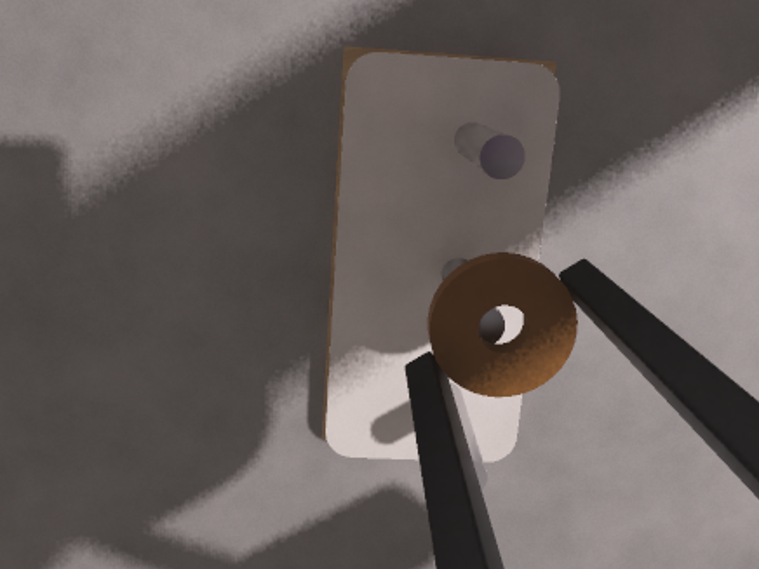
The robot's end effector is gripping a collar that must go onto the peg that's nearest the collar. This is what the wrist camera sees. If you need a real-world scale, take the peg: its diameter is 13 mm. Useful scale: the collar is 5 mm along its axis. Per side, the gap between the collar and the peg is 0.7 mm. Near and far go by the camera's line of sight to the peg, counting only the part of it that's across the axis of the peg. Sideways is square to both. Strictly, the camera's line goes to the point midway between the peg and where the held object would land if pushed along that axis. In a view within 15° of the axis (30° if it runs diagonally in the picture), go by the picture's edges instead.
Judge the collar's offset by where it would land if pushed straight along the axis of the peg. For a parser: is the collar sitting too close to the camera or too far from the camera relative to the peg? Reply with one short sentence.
It is too close to the camera.

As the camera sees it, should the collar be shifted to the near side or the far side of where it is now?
the far side

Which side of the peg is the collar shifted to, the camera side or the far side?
The camera side, 1 mm.

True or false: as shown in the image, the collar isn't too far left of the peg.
True

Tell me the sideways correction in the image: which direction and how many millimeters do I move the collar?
Left, 5 mm
